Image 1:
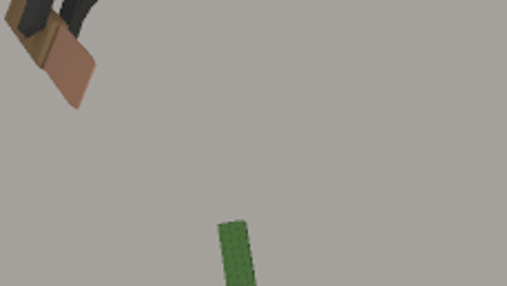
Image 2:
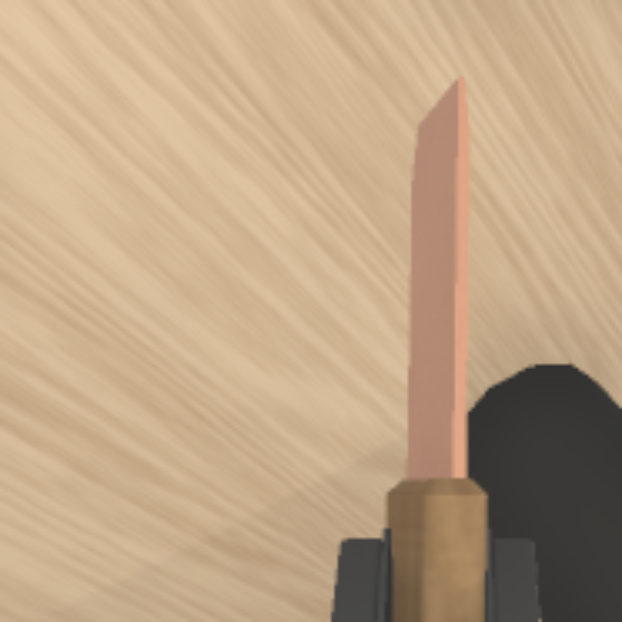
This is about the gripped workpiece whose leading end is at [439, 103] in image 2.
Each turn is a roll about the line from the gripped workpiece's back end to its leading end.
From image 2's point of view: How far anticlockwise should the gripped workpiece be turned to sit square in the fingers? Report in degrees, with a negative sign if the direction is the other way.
18.0
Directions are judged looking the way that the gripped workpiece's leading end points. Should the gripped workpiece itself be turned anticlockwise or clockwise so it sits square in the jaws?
anticlockwise
